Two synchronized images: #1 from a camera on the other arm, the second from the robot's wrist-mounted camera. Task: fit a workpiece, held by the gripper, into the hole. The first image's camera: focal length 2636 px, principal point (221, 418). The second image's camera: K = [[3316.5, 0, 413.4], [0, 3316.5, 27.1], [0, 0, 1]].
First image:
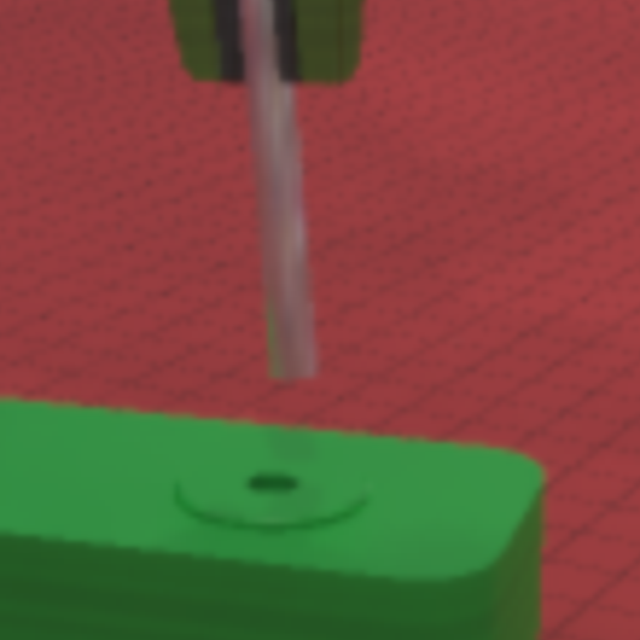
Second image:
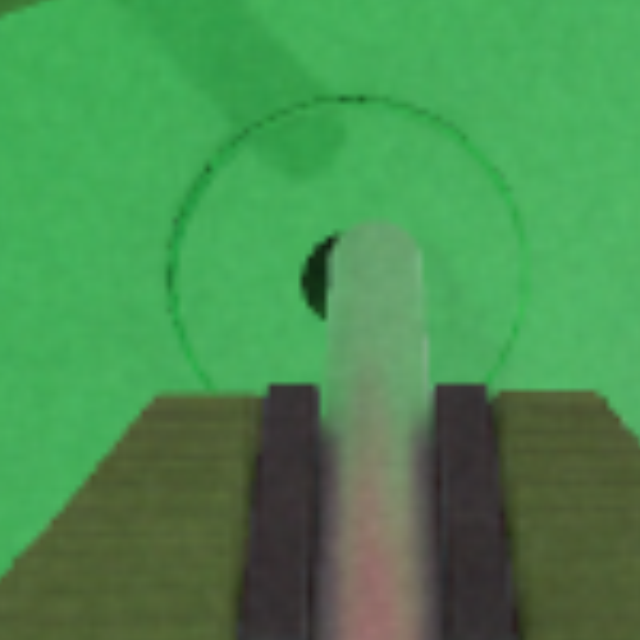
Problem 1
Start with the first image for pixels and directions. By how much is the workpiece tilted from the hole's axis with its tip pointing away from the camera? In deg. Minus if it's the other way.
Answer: -3

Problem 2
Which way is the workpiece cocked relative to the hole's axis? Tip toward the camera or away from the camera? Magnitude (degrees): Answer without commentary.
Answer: 3° toward

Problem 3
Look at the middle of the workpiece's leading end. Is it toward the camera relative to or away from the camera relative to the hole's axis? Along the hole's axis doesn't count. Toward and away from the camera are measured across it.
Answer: away

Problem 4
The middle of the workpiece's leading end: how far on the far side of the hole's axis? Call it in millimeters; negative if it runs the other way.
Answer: 2.6

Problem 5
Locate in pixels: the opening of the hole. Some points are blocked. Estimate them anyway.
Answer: (272, 483)

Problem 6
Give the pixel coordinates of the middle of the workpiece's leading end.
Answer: (294, 373)

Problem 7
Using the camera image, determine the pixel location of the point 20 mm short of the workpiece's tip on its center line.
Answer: (277, 167)

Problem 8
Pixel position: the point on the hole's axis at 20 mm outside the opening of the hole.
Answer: (271, 283)

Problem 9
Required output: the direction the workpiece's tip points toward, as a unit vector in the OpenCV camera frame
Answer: [0.09, 0.96, 0.27]

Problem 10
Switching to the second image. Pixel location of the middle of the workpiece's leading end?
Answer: (376, 265)

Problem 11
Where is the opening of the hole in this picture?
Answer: (350, 280)

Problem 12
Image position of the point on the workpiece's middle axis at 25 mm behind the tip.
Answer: (377, 415)

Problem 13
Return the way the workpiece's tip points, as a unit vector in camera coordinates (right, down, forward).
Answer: [-0.01, -0.17, 0.98]

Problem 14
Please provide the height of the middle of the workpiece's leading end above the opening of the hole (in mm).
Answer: 10.3

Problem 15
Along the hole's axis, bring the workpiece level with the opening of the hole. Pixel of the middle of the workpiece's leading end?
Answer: (355, 217)

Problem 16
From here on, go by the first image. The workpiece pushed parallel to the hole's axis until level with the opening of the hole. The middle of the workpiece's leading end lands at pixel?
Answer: (294, 473)
